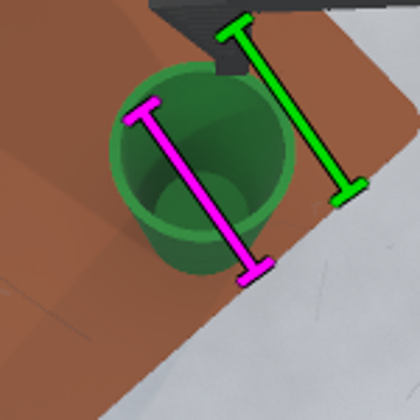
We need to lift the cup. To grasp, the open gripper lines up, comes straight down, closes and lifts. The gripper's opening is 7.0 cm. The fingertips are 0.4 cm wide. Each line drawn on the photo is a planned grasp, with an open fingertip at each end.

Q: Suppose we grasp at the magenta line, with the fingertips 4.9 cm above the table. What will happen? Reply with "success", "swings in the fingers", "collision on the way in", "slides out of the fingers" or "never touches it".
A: success
